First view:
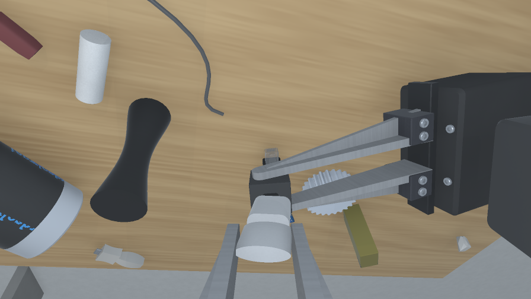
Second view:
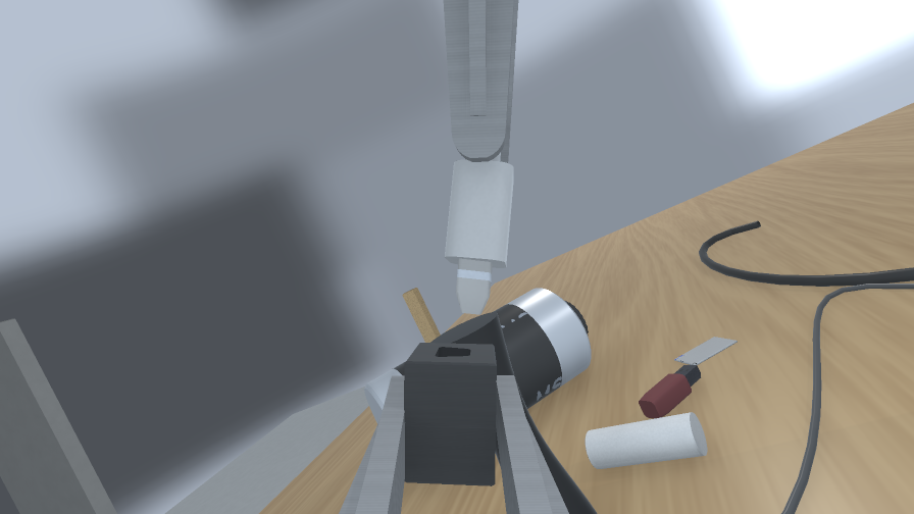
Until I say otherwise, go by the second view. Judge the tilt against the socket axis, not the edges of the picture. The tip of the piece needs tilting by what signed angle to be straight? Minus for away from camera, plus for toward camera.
-6°
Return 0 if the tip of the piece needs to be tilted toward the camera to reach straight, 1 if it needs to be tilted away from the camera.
1
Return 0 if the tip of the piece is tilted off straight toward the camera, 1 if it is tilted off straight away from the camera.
0
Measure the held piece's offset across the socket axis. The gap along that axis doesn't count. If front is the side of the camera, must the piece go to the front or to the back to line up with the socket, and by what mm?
To the back, 2.0 mm.
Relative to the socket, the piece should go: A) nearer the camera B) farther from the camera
B
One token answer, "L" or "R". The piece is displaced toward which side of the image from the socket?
R
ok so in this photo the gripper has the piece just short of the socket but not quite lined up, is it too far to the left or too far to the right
too far to the right
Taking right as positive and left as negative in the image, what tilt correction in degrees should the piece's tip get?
5°
